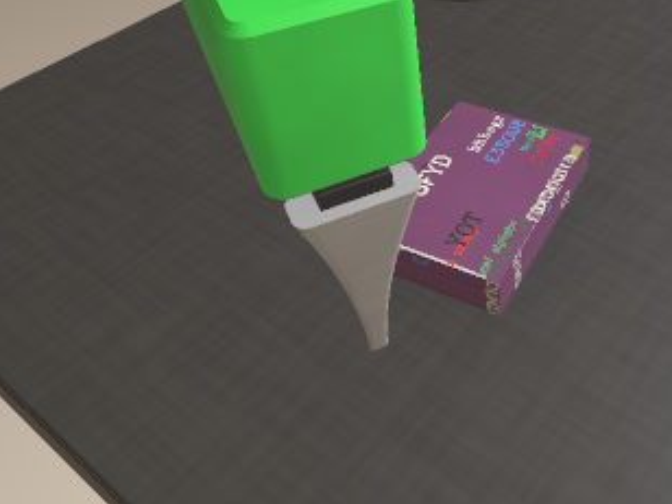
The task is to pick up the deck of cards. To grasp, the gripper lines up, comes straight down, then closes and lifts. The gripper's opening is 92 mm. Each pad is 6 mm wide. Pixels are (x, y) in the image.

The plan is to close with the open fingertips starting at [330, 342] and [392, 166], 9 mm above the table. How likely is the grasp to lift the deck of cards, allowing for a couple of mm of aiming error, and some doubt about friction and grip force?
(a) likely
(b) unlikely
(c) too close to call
b
